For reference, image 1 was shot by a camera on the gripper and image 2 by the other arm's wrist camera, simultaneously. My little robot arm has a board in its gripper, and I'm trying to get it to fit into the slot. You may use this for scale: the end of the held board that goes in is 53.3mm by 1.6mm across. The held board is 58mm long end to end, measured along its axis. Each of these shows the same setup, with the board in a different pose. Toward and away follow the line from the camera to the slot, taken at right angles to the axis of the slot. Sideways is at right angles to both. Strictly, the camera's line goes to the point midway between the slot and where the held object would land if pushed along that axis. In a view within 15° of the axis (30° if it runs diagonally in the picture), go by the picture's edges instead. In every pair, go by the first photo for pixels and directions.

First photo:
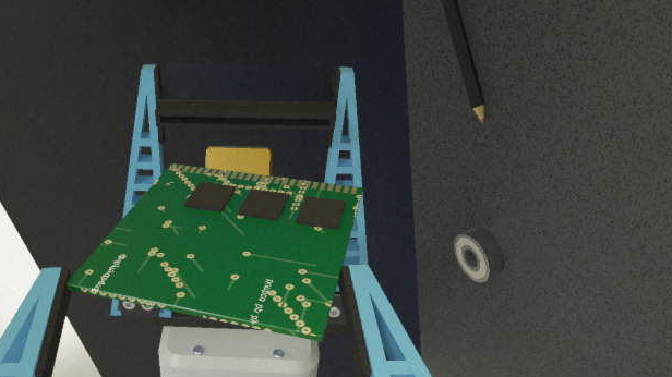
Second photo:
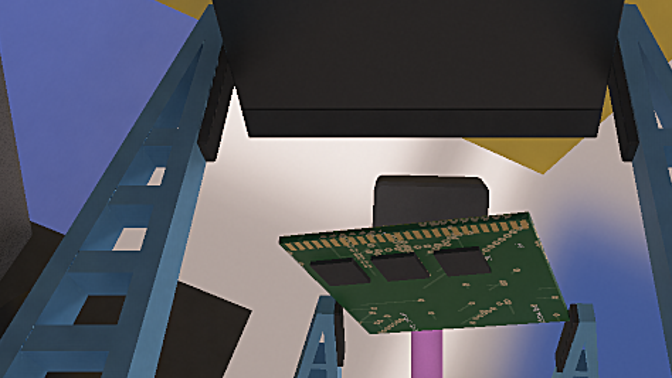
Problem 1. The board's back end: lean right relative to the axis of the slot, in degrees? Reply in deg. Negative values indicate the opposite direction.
-15

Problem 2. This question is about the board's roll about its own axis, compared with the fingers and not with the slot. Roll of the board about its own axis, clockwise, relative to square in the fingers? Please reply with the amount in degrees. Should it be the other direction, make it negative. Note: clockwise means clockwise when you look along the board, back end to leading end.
-1

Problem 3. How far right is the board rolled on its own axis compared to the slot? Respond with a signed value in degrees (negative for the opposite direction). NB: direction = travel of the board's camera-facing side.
-3

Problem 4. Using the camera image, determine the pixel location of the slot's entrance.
(244, 121)

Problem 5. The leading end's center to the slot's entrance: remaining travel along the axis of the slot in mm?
35 mm

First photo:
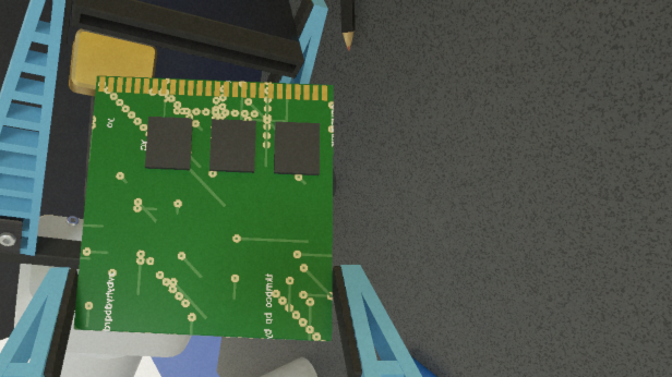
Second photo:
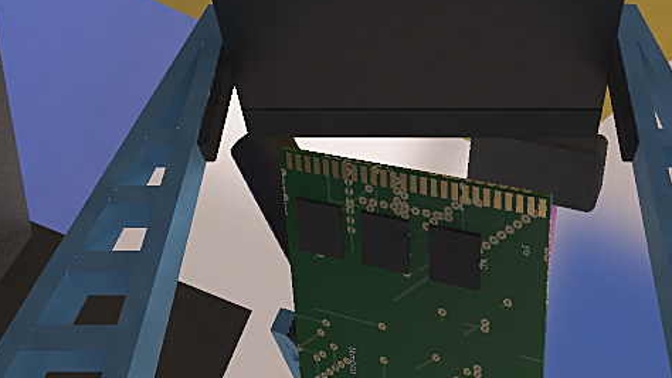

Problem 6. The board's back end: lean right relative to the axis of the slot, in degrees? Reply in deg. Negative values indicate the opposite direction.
-9

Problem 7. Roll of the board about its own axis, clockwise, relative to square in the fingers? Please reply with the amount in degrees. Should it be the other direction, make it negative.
1

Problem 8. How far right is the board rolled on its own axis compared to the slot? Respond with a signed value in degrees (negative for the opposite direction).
-20

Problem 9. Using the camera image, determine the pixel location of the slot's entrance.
(194, 45)

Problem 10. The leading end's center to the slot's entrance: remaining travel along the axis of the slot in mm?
15 mm

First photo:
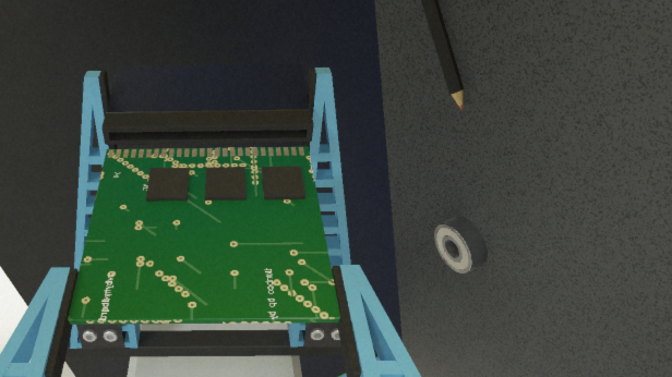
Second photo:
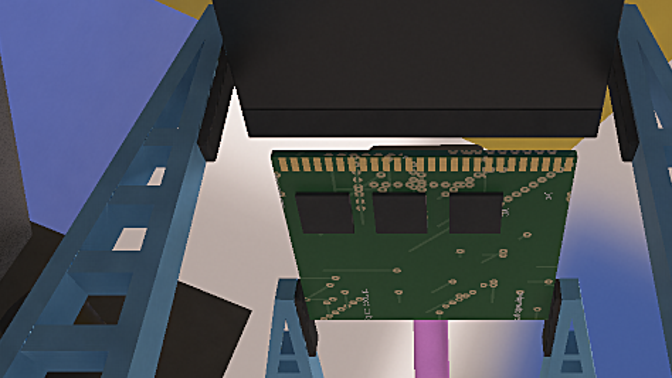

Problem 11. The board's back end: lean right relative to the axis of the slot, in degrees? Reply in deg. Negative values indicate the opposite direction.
0

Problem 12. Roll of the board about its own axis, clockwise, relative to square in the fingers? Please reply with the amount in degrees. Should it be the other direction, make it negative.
0

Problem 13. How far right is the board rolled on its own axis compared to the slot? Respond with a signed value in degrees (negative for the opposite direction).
0

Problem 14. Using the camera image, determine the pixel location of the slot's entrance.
(207, 135)

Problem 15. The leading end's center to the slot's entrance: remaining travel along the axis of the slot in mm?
7 mm

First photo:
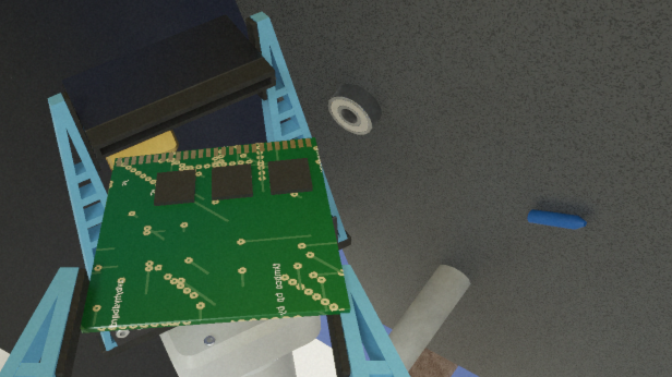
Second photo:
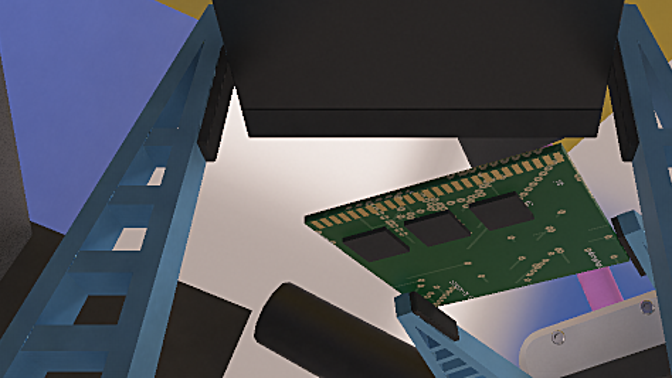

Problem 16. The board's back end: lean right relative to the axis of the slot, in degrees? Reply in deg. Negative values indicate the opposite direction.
-19

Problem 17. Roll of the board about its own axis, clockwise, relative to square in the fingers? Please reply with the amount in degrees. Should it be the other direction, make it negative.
-6

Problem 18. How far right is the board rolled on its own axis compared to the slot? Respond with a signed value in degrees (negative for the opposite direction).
3

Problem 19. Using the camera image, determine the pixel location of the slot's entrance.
(187, 115)

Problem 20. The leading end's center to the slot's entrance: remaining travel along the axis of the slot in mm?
20 mm
